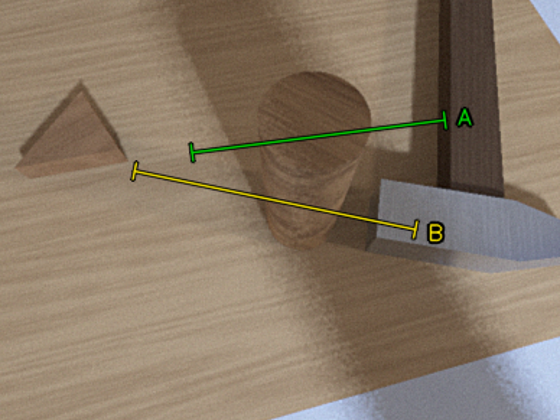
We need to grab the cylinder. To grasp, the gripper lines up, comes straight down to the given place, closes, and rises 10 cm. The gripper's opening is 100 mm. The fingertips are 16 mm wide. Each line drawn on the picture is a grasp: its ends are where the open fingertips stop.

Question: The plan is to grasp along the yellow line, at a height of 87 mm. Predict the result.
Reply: A finger catches its edge, and pushes it aside.
